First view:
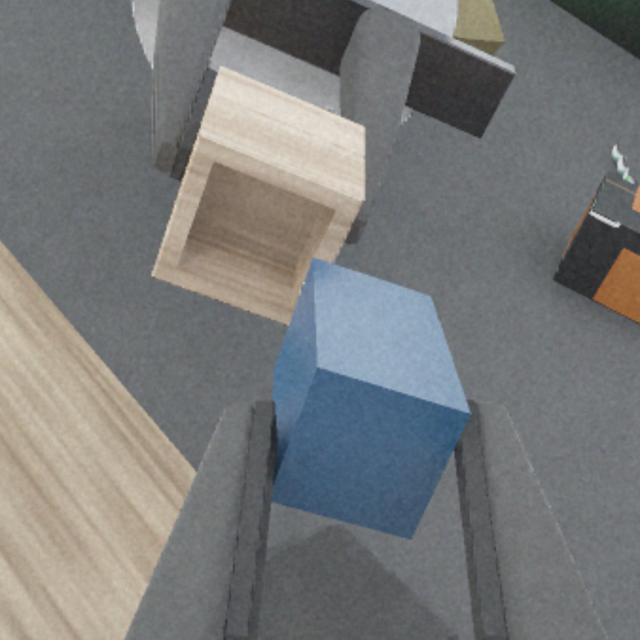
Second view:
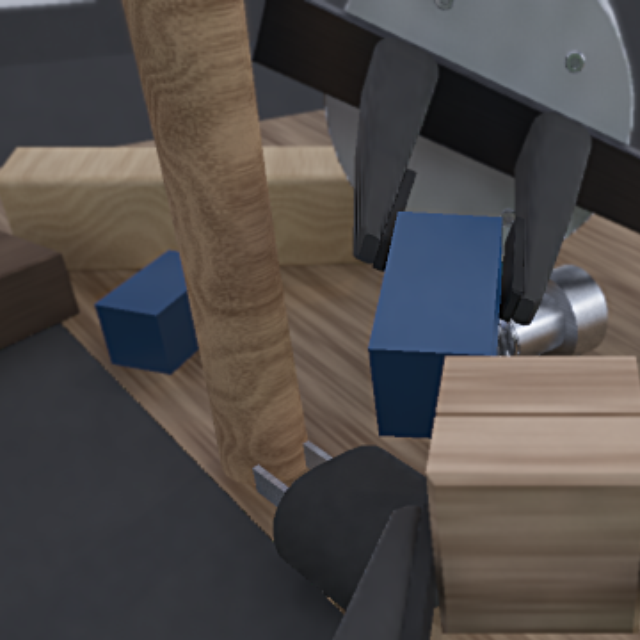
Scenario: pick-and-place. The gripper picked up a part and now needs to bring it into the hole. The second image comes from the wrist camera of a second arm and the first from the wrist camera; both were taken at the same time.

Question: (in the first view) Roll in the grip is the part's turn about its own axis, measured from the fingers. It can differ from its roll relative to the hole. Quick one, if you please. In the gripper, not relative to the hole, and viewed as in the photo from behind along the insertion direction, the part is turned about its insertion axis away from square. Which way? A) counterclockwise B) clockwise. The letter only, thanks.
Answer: B
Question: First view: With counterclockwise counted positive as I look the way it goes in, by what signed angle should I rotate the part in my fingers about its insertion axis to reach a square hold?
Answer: 20°
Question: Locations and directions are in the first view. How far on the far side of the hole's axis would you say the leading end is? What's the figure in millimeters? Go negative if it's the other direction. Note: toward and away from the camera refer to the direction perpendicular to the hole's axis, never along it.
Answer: 6
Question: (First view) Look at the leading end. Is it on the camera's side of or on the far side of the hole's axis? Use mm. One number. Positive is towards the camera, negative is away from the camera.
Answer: -6
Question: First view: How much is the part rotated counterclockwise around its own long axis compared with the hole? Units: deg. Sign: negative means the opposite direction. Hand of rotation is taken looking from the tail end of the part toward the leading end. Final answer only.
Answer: 3
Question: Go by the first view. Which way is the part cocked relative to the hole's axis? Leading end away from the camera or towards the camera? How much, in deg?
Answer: 11 degrees away
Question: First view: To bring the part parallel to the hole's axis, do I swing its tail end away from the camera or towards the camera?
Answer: away
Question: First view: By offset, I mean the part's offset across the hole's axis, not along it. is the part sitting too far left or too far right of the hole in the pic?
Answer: too far right
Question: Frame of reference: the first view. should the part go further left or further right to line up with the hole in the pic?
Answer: further left
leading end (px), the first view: (351, 332)
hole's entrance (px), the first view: (254, 239)
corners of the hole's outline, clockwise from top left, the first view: (213, 161), (336, 209), (290, 310), (176, 268)
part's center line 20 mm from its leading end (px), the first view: (359, 395)
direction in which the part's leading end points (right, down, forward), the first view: [-0.06, -0.50, 0.87]
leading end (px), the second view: (432, 397)
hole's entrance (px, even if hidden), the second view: (540, 434)
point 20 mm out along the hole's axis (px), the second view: (540, 363)
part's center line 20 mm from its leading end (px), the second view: (443, 314)
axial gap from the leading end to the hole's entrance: 12 mm
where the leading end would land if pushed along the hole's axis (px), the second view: (423, 444)
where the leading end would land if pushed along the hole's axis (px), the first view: (352, 286)
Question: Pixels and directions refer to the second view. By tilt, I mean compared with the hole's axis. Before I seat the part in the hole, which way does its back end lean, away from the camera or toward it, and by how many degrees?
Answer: Toward the camera, by 11 degrees.
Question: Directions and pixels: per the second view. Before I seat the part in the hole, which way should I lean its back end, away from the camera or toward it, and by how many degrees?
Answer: Away from the camera, by 11 degrees.
